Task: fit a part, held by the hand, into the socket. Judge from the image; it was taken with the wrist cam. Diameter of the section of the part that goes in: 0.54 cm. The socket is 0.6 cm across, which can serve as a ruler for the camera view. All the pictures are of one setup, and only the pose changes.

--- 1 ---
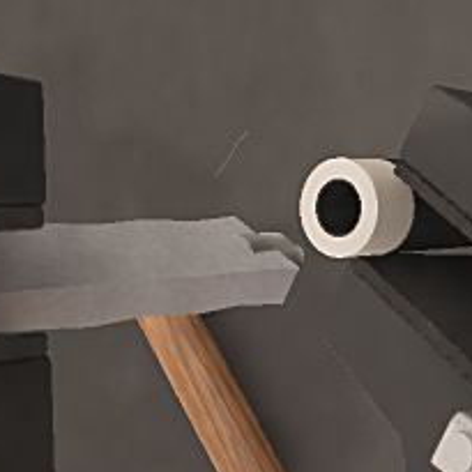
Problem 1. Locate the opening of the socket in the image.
[338, 207]

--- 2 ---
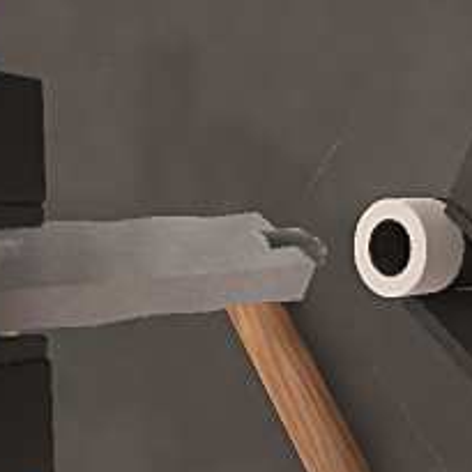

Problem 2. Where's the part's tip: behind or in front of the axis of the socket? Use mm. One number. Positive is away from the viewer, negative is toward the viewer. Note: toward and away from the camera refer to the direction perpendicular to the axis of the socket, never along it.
0.0

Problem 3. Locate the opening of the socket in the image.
[389, 247]

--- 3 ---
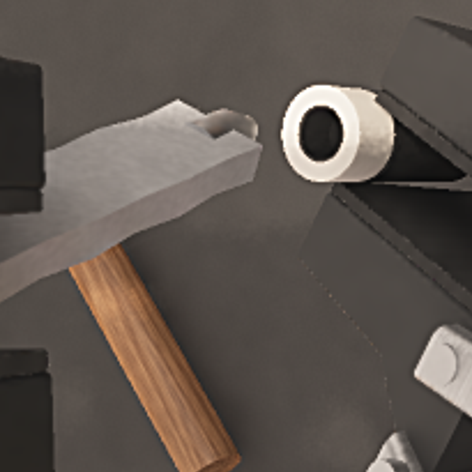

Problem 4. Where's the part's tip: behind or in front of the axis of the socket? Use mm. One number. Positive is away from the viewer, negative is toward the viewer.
+0.1

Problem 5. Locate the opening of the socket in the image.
[320, 133]

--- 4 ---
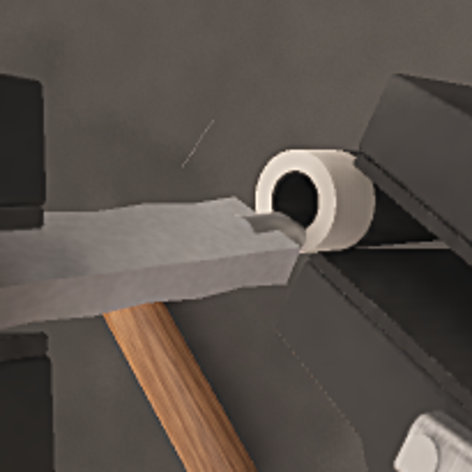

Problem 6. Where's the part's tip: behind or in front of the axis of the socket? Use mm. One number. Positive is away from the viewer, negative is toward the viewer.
-0.2

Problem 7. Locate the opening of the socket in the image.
[295, 201]

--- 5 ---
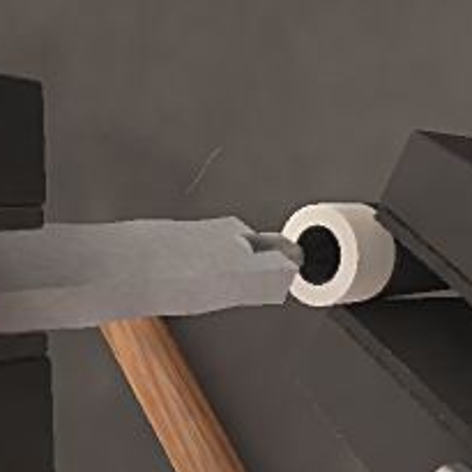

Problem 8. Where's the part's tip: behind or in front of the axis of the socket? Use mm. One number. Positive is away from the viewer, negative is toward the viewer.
0.0

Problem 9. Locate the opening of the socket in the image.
[317, 255]

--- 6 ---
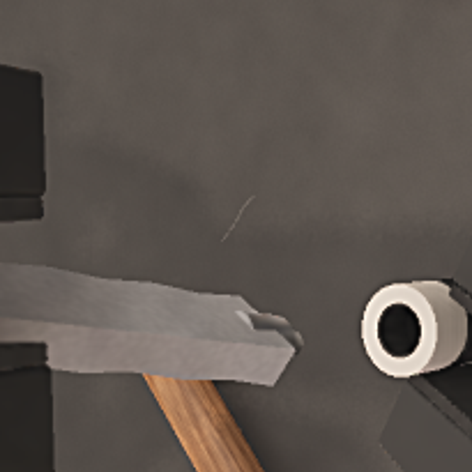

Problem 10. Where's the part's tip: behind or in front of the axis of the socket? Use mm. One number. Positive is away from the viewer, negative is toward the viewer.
-1.6

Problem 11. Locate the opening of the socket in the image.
[399, 330]

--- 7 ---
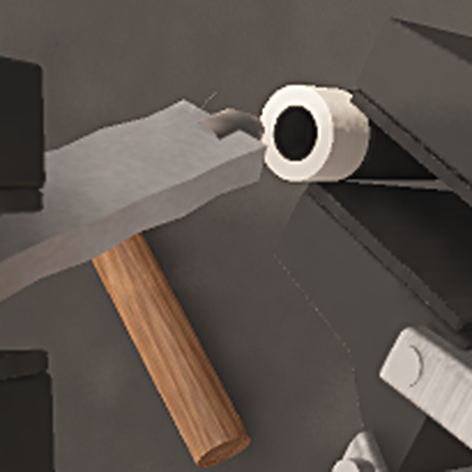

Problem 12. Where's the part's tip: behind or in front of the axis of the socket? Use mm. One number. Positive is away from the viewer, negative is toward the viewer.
-4.5

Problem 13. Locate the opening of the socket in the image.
[295, 133]

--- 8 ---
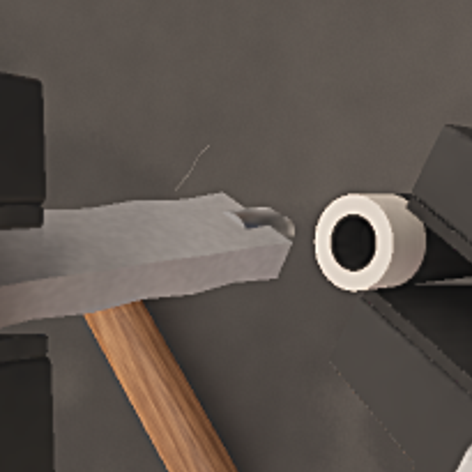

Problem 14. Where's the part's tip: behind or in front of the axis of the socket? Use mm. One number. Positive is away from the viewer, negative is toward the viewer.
-0.1

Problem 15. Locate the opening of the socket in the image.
[353, 242]
